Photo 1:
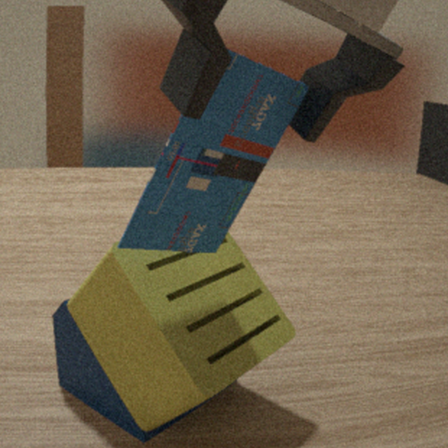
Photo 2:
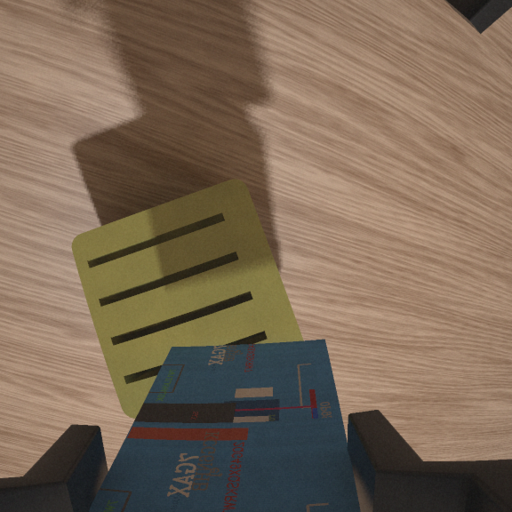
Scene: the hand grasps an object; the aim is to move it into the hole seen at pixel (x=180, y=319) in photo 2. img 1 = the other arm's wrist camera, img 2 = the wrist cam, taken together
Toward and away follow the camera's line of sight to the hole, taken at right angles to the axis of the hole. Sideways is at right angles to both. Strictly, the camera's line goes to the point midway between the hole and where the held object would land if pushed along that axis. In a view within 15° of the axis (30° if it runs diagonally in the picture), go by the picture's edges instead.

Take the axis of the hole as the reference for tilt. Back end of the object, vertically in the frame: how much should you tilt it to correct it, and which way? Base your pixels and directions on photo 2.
20°, up
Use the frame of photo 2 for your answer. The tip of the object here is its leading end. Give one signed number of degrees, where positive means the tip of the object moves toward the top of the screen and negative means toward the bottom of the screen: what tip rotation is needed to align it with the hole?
-20
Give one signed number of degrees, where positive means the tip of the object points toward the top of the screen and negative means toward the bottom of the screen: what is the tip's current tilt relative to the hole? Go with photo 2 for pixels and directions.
20
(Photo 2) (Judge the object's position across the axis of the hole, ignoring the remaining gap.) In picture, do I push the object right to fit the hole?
No
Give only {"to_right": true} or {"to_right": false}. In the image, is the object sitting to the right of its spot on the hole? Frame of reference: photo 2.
{"to_right": true}
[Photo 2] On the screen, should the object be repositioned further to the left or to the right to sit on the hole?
It should be repositioned further to the left.
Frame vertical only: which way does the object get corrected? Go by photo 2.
Toward the top
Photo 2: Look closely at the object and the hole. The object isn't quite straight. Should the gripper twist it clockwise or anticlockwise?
anticlockwise
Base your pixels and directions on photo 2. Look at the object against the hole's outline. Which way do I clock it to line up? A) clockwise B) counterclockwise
B
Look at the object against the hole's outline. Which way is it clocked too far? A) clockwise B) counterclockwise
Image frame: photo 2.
A
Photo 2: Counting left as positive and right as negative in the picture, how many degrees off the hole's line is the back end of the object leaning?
3°
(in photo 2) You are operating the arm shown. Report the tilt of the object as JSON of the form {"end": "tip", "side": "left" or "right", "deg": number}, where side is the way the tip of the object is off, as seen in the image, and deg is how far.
{"end": "tip", "side": "right", "deg": 3}
